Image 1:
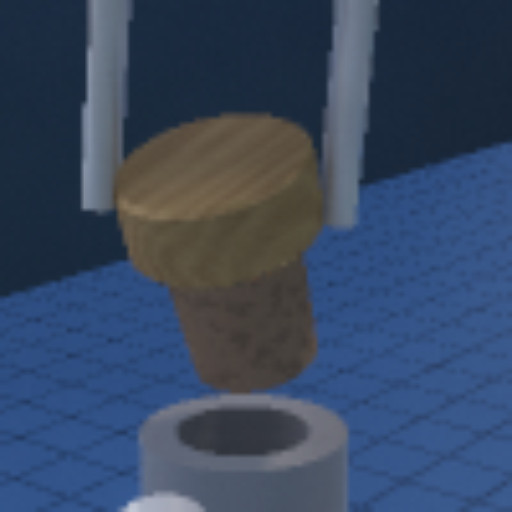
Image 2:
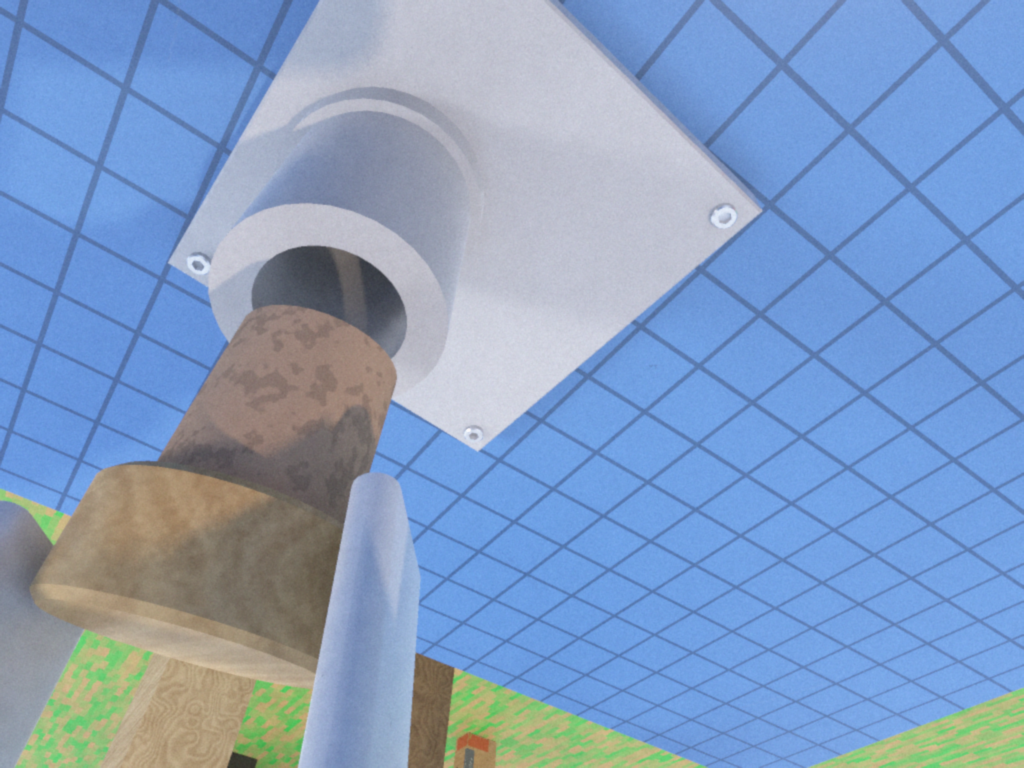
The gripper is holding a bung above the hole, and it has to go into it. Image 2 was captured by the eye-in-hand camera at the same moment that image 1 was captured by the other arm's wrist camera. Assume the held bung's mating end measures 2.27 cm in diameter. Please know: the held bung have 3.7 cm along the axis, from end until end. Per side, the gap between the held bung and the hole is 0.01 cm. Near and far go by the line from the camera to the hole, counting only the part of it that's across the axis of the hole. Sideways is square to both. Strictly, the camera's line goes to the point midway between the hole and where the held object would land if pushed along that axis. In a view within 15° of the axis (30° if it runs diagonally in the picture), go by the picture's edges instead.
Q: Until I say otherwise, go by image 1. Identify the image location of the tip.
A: [255, 354]

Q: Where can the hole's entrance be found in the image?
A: [242, 430]

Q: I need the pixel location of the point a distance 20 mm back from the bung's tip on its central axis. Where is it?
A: [231, 255]

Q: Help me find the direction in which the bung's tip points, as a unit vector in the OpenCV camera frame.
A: [0.24, 0.80, 0.54]

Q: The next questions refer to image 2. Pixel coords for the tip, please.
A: [319, 357]

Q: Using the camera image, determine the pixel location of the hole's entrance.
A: [329, 315]

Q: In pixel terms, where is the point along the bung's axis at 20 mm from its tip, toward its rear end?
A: [258, 495]

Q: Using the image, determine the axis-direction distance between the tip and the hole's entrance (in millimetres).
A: 12.9

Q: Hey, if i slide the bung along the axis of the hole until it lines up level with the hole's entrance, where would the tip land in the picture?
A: [342, 304]

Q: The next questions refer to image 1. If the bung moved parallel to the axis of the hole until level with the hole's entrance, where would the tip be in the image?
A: [256, 426]

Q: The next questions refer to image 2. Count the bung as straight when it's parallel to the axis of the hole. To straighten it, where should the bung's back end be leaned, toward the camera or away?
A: It should be leaned toward the camera.

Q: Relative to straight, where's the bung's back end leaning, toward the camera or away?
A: It's leaning away from the camera.

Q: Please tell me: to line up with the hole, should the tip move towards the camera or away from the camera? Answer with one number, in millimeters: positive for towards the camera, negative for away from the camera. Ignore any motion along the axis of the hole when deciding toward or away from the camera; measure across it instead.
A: -2.8

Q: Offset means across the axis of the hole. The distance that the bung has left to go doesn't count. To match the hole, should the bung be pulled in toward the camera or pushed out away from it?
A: Pushed out
